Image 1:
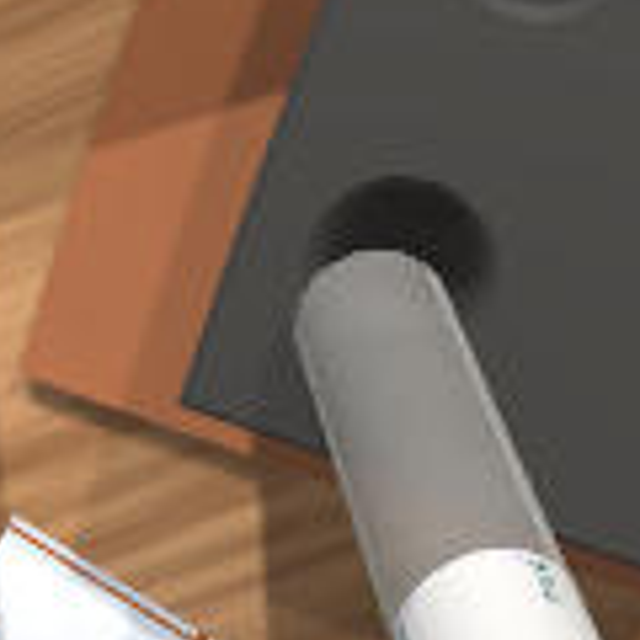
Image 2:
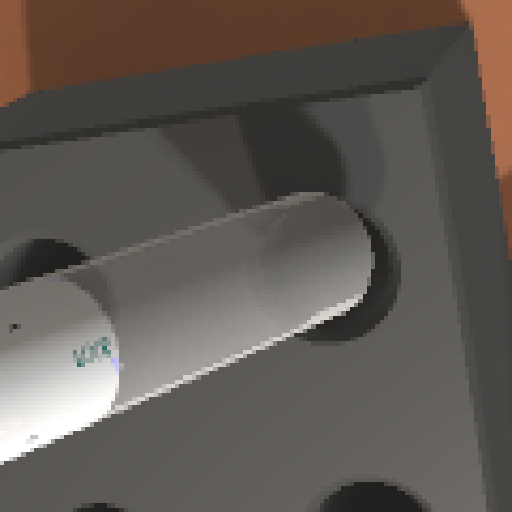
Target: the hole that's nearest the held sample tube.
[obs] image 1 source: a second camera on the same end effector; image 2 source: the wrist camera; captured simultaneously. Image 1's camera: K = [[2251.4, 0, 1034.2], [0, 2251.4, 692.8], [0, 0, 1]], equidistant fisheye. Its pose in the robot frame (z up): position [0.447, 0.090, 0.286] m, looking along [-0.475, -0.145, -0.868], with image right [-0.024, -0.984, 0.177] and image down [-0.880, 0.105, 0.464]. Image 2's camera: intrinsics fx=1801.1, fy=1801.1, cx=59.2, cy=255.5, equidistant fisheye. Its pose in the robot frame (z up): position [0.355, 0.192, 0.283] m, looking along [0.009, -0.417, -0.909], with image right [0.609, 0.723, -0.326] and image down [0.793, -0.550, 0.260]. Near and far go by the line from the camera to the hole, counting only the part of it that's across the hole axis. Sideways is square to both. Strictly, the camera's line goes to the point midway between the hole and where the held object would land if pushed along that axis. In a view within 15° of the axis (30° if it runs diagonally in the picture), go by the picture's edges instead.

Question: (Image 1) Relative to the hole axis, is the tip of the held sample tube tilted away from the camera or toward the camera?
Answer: toward
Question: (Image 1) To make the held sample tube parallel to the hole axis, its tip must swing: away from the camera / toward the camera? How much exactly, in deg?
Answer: away, 7 degrees
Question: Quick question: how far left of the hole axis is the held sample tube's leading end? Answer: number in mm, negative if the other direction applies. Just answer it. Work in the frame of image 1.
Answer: +2
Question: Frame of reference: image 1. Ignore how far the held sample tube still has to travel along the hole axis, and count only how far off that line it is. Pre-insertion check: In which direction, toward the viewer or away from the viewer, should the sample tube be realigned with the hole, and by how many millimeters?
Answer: Toward the viewer, 4 mm
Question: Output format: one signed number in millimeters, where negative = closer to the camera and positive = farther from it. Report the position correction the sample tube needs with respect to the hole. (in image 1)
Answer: -4
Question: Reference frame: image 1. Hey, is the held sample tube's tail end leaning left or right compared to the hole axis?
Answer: right
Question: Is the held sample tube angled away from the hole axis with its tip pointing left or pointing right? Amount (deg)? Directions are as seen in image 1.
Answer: left, 18 degrees
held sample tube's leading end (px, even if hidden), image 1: [370, 315]
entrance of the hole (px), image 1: [401, 271]
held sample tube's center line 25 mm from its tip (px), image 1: [418, 445]
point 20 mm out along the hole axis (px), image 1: [384, 332]
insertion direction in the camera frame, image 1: [-0.18, -0.46, 0.87]
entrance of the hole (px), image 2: [323, 269]
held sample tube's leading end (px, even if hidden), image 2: [321, 252]
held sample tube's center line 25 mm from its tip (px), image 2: [212, 294]
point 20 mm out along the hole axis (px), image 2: [292, 313]
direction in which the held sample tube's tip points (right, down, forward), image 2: [0.62, -0.20, 0.76]
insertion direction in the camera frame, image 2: [0.33, -0.26, 0.91]
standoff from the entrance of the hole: 6 mm
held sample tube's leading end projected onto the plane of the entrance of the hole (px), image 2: [329, 240]
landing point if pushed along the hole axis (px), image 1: [375, 298]
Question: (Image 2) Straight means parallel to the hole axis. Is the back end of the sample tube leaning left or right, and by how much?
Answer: Left, 20°
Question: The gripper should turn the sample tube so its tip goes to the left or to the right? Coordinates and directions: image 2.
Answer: So the tip goes to the left.
